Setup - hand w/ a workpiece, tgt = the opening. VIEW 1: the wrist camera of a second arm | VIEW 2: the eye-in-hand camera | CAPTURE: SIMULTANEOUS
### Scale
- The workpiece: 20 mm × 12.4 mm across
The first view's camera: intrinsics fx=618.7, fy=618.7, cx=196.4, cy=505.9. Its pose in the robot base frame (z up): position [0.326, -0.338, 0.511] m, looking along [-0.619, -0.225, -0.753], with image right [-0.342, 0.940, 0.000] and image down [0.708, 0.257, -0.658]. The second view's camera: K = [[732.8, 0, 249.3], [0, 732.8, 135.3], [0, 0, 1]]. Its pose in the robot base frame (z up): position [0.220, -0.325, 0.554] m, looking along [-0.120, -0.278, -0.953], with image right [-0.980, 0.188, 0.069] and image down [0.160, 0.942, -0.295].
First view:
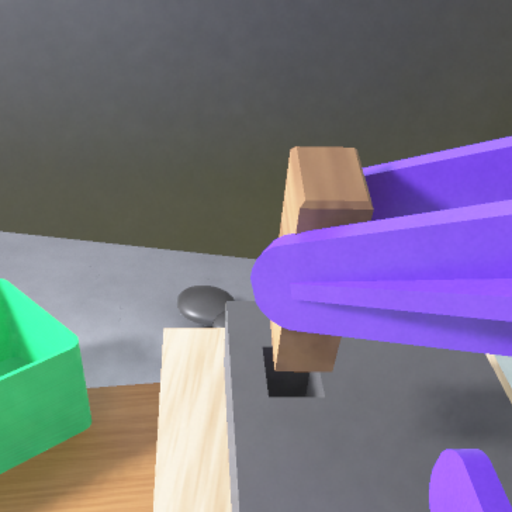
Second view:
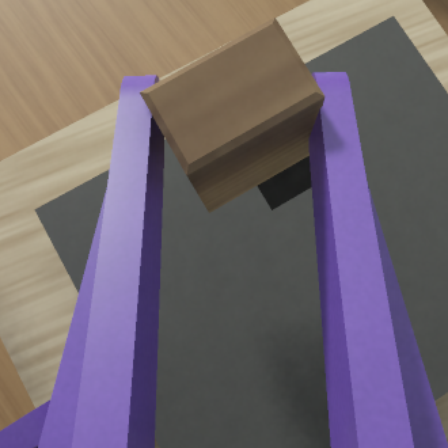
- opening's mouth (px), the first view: [292, 370]
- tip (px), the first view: [299, 343]
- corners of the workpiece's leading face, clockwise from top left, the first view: [273, 317], [318, 317], [326, 372], [278, 371]
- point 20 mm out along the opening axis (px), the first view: [302, 301]
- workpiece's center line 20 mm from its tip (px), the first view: [313, 264]
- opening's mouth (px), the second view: [299, 153]
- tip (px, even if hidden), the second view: [241, 154]
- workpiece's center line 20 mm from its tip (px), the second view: [237, 127]
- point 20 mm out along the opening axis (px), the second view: [314, 123]
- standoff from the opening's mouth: 17.5 mm
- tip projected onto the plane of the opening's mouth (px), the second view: [236, 178]
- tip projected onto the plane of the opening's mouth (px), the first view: [290, 404]

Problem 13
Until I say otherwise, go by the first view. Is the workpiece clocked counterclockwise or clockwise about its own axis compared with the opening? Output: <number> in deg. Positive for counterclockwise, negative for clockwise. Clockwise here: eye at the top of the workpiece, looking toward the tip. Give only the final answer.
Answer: -1

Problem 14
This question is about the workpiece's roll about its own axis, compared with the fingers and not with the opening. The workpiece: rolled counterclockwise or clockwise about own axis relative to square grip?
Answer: counterclockwise

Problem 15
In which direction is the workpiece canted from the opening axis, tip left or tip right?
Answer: left

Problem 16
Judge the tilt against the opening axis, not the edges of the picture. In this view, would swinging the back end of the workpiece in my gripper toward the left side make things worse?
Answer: No

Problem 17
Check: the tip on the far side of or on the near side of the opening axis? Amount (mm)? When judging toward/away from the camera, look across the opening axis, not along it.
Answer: 13.7 mm to the near side

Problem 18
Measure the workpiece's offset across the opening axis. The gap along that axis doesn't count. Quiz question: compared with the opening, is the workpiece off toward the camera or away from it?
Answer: Toward it

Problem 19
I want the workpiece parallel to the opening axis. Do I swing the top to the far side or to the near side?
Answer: far side

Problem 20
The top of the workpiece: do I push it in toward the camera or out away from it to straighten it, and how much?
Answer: Out away from the camera, 6 degrees

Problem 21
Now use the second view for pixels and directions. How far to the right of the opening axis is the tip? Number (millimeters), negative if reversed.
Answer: -10.1

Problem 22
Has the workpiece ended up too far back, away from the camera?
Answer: No
